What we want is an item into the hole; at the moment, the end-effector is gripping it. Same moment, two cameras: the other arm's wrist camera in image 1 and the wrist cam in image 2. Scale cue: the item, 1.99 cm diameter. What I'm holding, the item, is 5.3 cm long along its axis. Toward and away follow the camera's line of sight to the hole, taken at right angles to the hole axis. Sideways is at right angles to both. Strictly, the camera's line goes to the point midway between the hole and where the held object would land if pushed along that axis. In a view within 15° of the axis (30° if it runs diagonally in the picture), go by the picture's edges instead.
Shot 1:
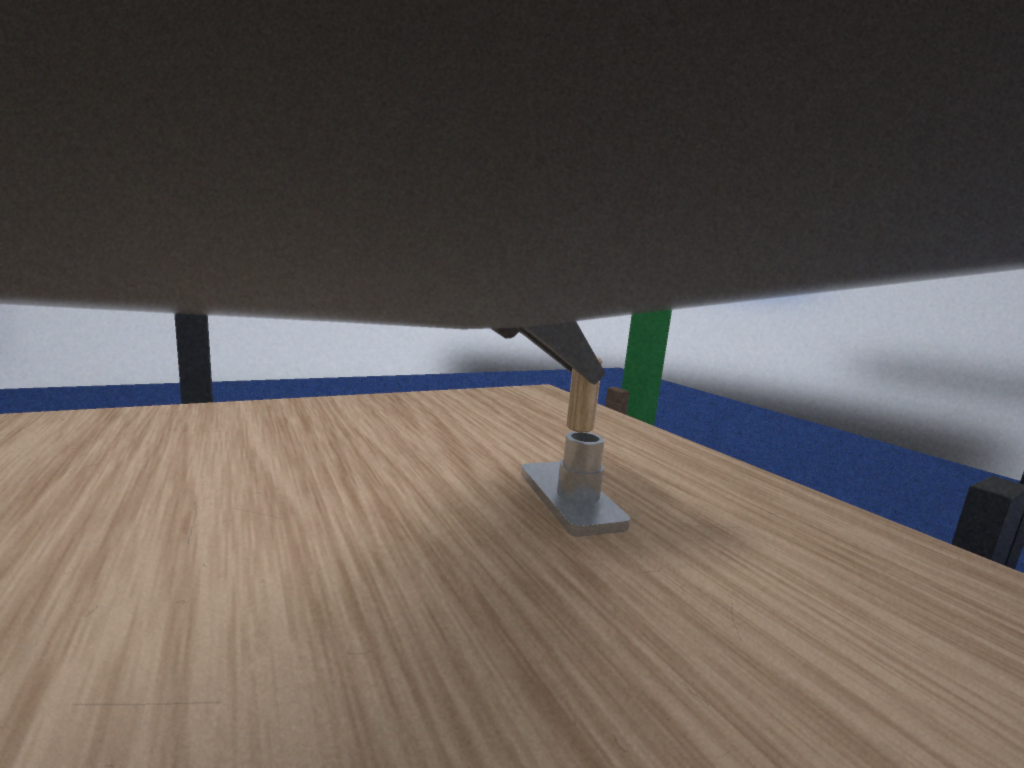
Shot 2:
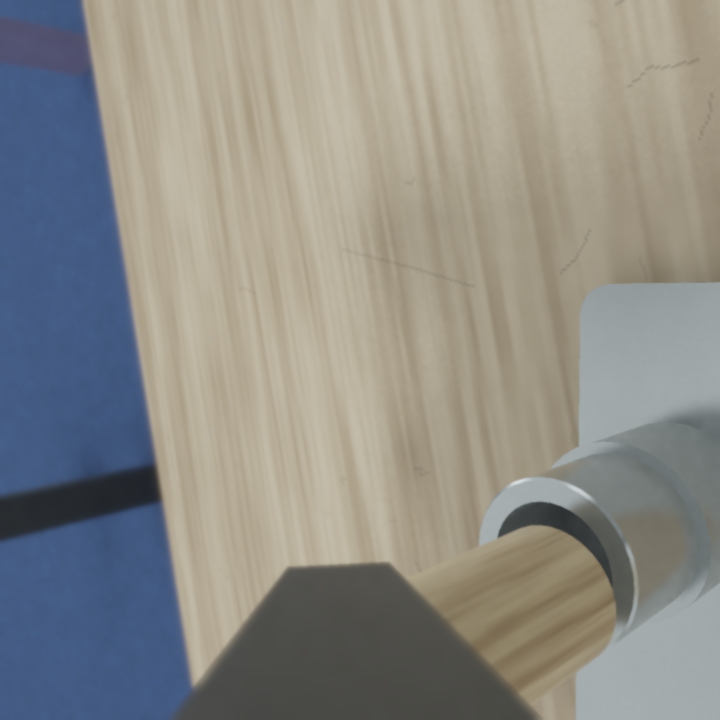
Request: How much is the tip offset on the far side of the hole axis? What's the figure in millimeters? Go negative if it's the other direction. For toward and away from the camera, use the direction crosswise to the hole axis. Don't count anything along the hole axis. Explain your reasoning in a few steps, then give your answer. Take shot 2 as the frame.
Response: Shot 2: tip at (557, 590), hole at (550, 566)
Shot 1: tip at (579, 429), hole at (585, 437)
Let g be the gap along the axis, d the offset away from shot 2's camera, and s the offset downward in shot 2
s ≈ 3.4 mm
In shot 2 it looks 0.7 mm out along the axis: 0.61 g + 0.8 d - 0.02 s = 0.7
In shot 1 it looks 5.3 mm out along the axis: 0.95 g + 0.29 d + 0.12 s = 5.3
Solving: g = 6.3 mm, d = -3.9 mm
Final answer: -3.9
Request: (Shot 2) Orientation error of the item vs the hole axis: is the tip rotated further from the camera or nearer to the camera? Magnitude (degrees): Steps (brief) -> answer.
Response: Tip at (557, 590)
10 mm back along its center line: (518, 612)
If it were straight, that would be at (518, 612)
The difference has a component of 0.0 px nearer to the camera
At about 5.61 px/mm, that's 0.0 / 5.61 = 0.0 mm
Its back end leans asin(0.0 / 10) = 0° that way
Final answer: 0 degrees
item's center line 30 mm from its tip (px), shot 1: (584, 388)
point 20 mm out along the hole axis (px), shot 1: (588, 410)
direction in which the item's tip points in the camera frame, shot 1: [-0.08, 0.97, 0.22]
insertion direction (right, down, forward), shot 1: [-0.08, 0.97, 0.22]
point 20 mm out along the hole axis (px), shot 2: (471, 608)
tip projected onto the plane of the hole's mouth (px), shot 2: (580, 577)
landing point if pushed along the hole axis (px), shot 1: (578, 437)
